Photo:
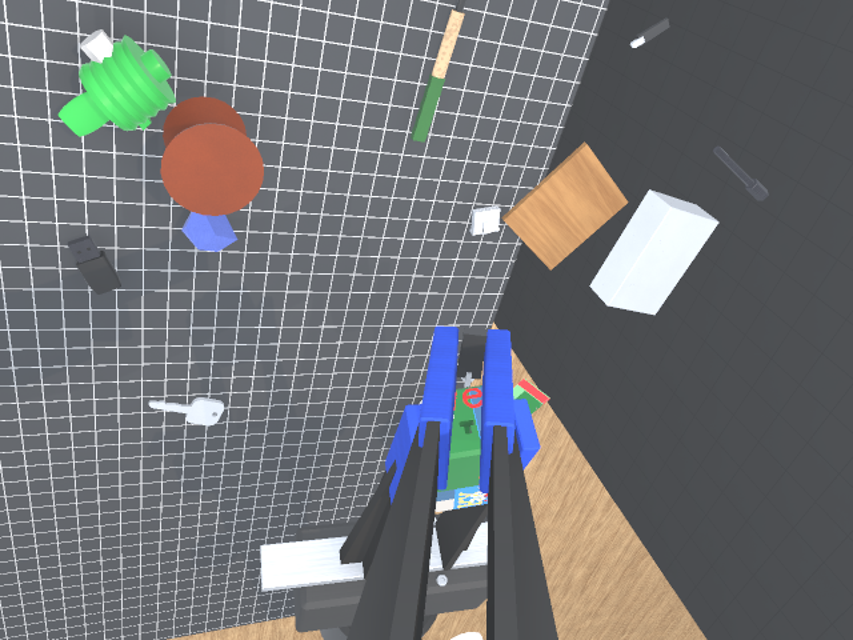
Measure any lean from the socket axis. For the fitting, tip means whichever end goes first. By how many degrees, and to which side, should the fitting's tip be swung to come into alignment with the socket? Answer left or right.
1.6 degrees, right
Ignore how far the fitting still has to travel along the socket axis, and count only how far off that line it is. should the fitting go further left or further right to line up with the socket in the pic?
further right
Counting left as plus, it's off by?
1.5 mm
